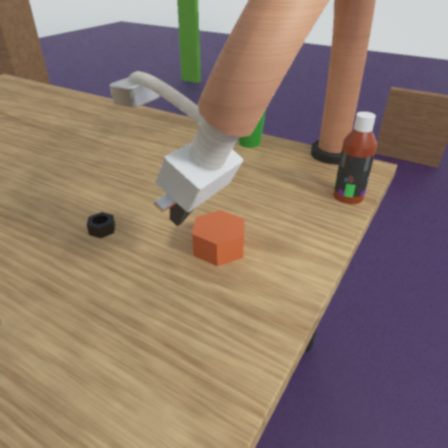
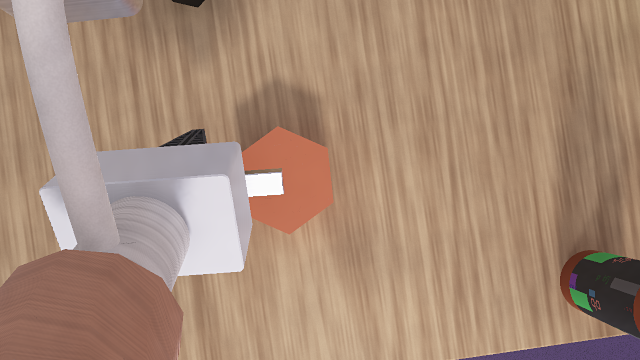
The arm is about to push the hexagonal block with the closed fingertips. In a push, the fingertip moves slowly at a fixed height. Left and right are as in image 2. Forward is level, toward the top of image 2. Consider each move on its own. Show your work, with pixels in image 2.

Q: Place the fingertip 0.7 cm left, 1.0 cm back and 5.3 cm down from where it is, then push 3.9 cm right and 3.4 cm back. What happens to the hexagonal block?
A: Center of mass: (285, 180)
Path: (209, 158) to (256, 199)
Looking along the push, its line passes 2.8 cm right of the center of mass.
Pushing on the right turns it counterclockwise.
Answer: It slides, and turns counterclockwise by about 25° (seen from above).

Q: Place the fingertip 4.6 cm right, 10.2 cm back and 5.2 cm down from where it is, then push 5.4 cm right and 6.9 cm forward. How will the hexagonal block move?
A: Center of mass: (285, 180)
Path: (273, 270) to (339, 186)
Looking along the push, its line passes 3.7 cm right of the center of mass.
Pushing on the right turns it counterclockwise.
Answer: It slides, and turns counterclockwise by about 15° (seen from above).

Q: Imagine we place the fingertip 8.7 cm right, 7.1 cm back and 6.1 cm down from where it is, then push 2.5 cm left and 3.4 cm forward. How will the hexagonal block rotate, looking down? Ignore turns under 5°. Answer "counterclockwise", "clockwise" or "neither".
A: Center of mass: (285, 180)
Path: (323, 231) to (294, 191)
The line of the push goes through the center of mass.
That leaves almost no lever to turn it.
Answer: neither
